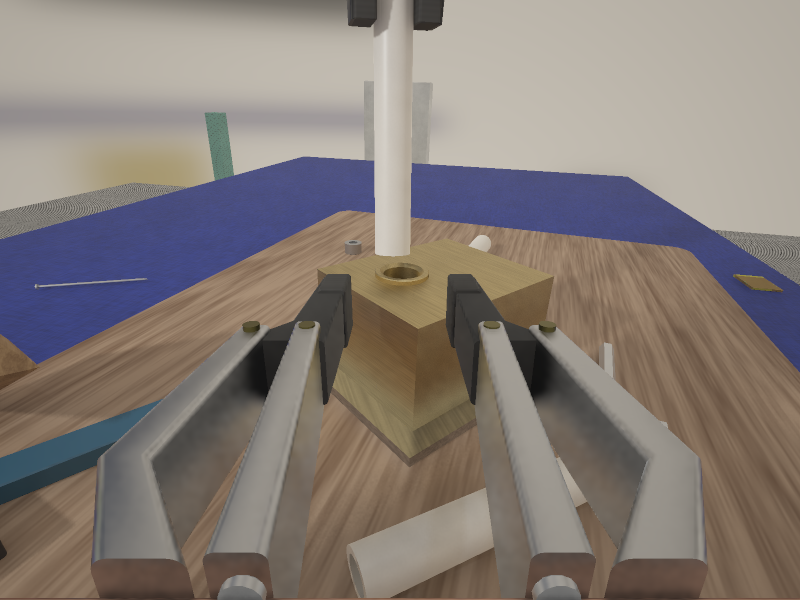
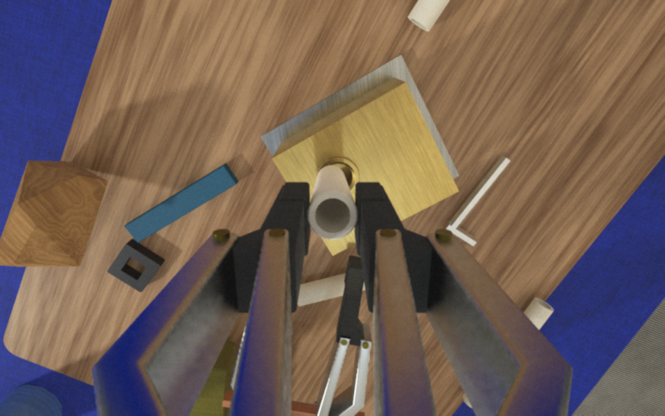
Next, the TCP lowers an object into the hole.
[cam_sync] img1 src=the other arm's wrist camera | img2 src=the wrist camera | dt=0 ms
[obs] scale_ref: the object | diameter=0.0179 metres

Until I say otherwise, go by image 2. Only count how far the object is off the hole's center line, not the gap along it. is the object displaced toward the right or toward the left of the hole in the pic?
toward the left

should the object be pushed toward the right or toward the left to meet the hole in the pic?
toward the right

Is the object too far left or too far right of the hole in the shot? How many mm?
Left, 5 mm

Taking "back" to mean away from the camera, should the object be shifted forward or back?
back

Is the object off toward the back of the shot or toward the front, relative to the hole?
Toward the front

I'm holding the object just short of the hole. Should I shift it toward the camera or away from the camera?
I should shift it away from the camera.

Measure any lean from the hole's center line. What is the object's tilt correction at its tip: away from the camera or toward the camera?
The tip needs 10° toward the camera.
